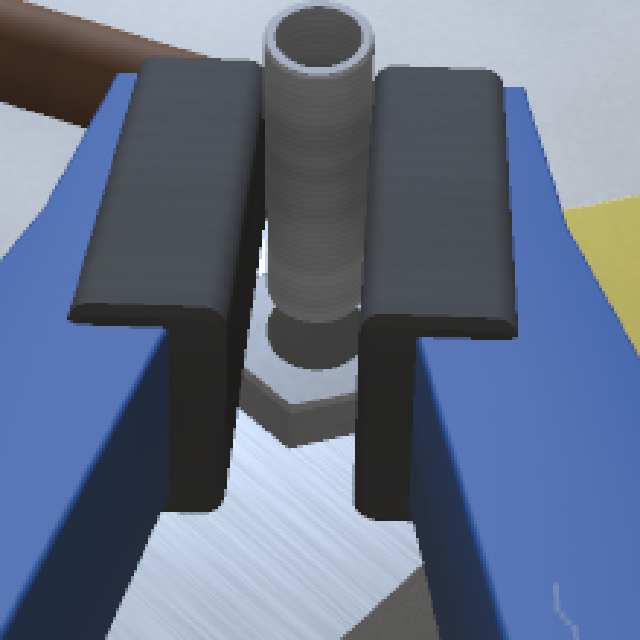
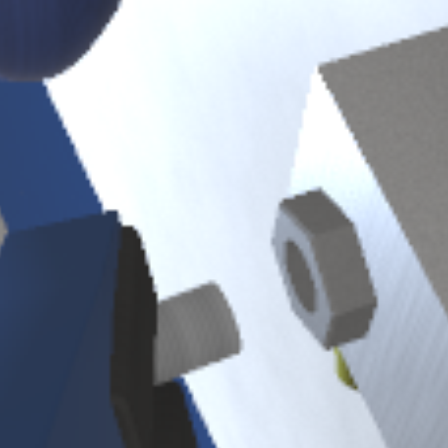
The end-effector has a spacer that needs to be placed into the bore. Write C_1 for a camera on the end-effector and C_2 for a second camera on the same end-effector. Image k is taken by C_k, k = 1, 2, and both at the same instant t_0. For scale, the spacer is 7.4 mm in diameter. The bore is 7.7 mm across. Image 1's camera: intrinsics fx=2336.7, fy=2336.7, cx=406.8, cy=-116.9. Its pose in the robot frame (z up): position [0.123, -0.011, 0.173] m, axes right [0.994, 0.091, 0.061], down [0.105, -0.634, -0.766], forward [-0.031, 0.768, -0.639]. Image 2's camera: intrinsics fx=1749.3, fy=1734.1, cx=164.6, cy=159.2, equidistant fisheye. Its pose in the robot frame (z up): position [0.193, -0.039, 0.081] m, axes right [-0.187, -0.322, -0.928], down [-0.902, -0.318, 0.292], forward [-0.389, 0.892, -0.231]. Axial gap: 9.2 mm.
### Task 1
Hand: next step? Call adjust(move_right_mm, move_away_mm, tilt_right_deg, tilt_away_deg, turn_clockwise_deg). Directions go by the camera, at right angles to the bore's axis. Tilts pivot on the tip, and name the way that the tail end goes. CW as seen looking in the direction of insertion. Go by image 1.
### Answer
adjust(0.1, 3.1, 2, 1, 0)
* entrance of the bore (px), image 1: [316, 330]
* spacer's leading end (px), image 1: [317, 282]
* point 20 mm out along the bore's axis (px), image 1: [326, 148]
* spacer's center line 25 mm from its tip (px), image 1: [318, 36]
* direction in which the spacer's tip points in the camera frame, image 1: [-0.03, 0.76, 0.65]
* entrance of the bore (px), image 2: [300, 276]
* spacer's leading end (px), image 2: [224, 317]
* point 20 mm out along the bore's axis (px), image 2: [108, 341]
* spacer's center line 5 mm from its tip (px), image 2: [176, 335]
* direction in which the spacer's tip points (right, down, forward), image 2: [0.92, -0.33, 0.24]
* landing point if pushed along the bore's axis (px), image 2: [312, 287]
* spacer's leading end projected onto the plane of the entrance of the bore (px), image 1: [312, 362]
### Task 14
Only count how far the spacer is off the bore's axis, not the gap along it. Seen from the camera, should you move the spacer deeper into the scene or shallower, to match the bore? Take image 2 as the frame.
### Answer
Deeper
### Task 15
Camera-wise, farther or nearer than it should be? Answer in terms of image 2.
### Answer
Nearer
